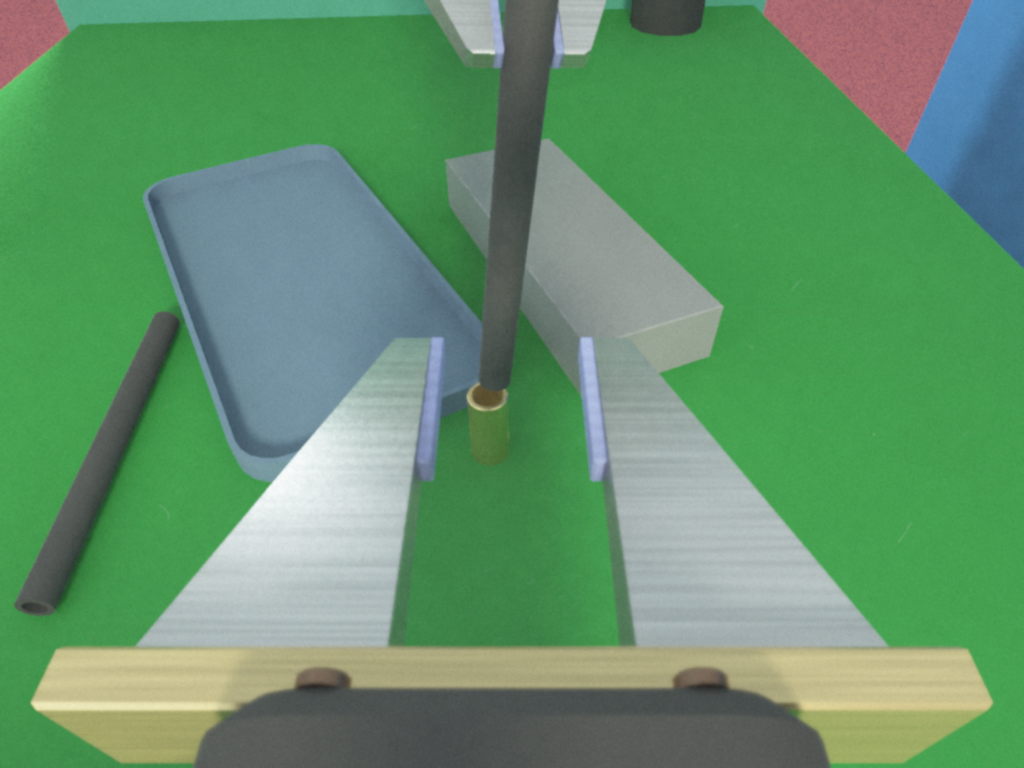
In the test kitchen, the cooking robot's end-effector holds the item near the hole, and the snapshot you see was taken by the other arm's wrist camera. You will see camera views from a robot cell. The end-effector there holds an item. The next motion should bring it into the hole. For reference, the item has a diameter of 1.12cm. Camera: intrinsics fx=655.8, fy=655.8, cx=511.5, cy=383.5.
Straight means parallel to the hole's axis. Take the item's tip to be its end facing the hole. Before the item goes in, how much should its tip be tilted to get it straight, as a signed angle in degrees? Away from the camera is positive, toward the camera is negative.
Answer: -3°

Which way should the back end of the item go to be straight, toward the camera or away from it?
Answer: Away from the camera, by 3°.

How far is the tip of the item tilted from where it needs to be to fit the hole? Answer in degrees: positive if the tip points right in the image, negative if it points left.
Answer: -5°

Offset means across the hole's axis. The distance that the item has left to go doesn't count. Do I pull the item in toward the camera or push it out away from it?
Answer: Push it out away from the camera, 0.8 mm.

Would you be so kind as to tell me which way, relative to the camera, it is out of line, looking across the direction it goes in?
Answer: Toward the camera

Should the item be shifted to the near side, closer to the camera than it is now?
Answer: No

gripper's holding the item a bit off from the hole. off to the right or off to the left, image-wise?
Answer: to the right

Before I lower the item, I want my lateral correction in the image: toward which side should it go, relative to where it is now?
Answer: The left.

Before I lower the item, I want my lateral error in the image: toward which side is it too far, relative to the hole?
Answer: The right.
